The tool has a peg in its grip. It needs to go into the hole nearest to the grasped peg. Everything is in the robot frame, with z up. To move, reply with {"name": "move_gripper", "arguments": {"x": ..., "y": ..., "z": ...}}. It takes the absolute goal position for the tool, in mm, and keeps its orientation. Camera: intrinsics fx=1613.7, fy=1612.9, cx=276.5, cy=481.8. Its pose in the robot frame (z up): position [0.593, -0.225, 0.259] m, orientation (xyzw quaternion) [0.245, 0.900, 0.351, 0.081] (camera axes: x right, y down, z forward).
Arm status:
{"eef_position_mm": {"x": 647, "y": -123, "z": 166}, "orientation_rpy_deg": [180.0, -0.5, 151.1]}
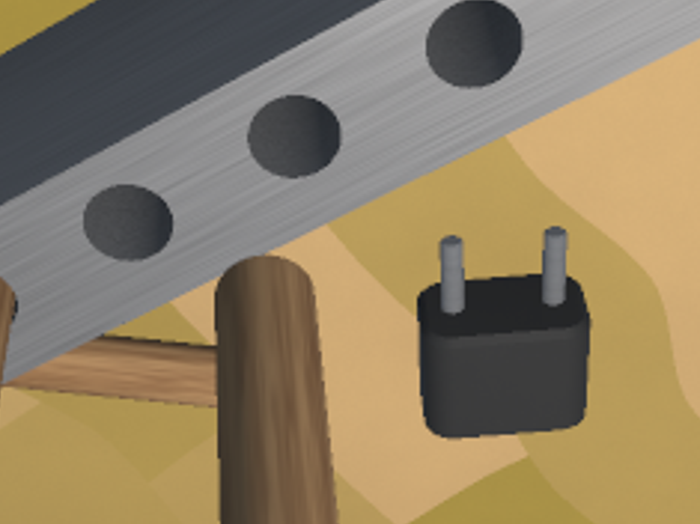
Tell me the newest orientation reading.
[180.0, -0.5, 151.1]
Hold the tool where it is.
{"name": "move_gripper", "arguments": {"x": 647, "y": -123, "z": 166}}
